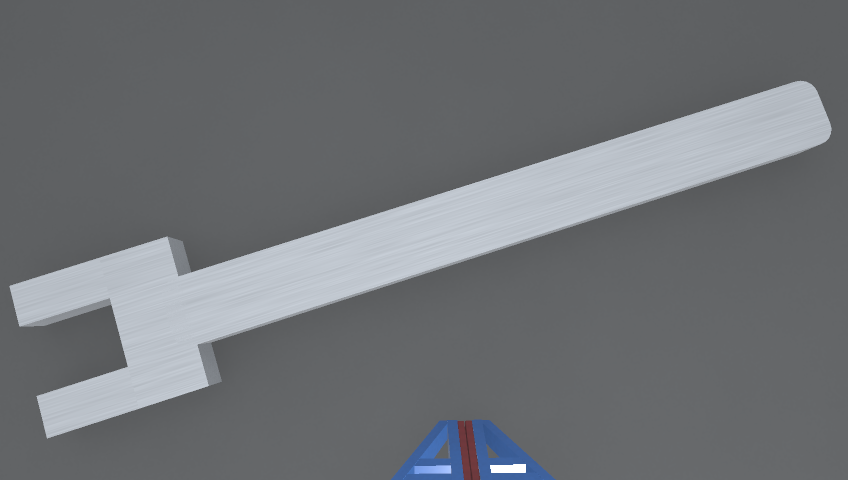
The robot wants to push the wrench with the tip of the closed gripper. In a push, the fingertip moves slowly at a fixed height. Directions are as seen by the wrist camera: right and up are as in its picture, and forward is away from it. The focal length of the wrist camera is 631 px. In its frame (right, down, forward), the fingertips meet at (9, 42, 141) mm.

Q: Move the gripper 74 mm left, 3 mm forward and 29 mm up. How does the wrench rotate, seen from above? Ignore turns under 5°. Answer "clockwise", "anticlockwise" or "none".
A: clockwise

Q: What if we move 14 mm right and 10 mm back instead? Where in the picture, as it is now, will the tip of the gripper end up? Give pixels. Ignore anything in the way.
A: (535, 443)
